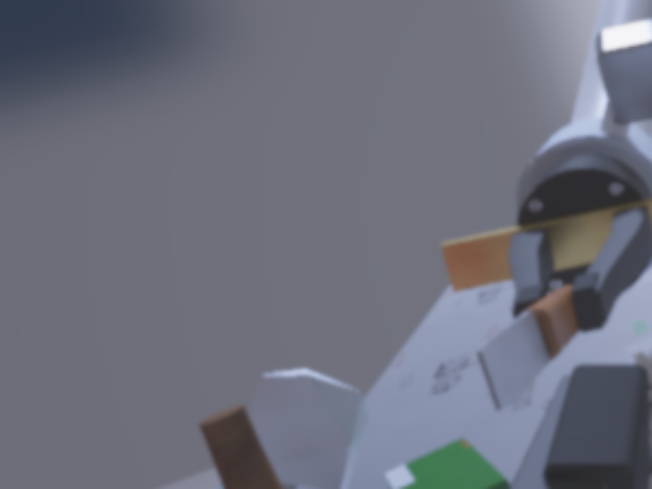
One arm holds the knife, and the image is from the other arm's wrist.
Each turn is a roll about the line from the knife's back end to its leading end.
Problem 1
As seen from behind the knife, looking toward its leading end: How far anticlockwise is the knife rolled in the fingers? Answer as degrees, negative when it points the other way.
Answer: -7
